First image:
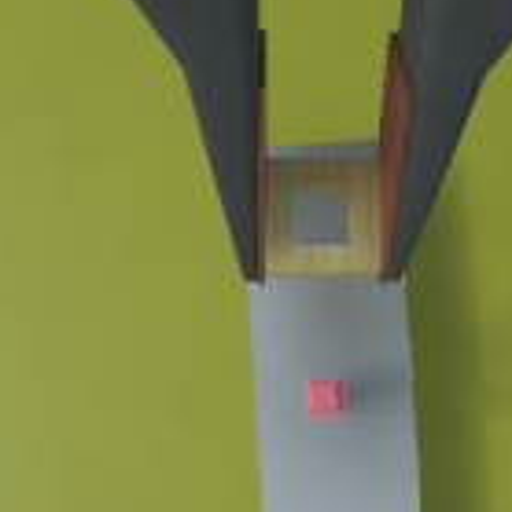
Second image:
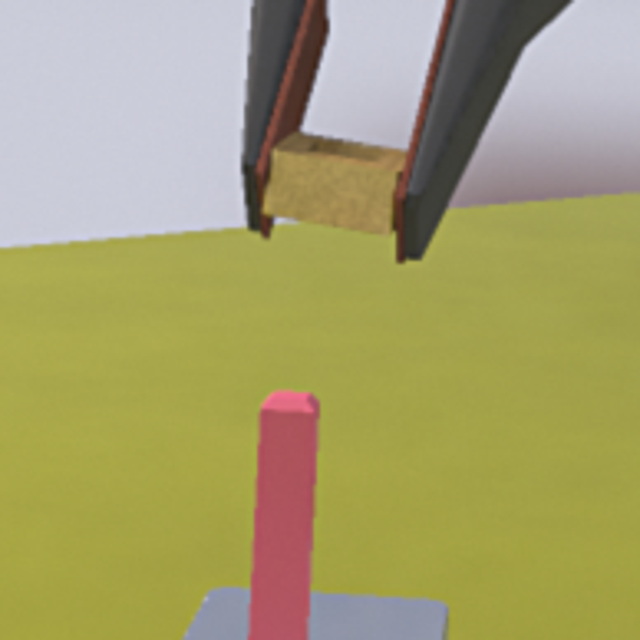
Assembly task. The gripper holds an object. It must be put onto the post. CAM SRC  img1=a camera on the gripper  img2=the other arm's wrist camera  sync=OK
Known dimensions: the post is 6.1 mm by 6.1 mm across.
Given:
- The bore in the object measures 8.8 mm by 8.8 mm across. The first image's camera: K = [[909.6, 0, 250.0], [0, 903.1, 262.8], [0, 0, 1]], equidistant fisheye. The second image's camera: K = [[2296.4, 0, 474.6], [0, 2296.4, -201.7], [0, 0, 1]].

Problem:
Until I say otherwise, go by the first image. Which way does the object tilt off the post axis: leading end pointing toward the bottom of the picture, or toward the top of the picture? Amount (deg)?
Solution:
up, 3 deg

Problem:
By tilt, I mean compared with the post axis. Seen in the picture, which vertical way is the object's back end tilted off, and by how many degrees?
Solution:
Down, 3°
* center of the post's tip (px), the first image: [324, 396]
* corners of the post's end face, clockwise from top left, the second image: [275, 390], [310, 392], [306, 399], [271, 397]
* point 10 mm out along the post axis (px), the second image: [295, 306]
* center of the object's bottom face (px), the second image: [337, 214]

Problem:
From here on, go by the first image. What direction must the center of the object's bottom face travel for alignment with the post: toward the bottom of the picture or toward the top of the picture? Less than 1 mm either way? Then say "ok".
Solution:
down

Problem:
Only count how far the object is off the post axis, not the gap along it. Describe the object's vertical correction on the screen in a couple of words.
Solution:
Move it down
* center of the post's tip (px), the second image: [290, 395]
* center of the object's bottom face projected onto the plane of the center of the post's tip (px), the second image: [330, 353]
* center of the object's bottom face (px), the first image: [319, 221]
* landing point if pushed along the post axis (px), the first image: [323, 240]
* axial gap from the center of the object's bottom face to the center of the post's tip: 17.3 mm

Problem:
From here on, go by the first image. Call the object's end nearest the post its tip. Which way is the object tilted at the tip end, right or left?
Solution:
Left

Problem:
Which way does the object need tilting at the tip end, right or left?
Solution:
Right

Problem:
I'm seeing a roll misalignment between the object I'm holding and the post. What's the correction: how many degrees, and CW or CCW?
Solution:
4° CCW

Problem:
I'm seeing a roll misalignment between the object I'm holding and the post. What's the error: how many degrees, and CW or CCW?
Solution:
4° CW
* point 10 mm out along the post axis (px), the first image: [322, 397]
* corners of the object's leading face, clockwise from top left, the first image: [264, 168], [372, 168], [374, 275], [264, 276]
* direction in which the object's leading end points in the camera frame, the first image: [0.01, 0.09, 1.00]
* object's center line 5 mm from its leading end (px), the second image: [343, 175]
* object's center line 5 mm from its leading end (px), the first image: [321, 216]

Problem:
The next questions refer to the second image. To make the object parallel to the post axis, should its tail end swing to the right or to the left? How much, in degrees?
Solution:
left, 6 deg

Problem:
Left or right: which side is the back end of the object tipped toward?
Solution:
Right
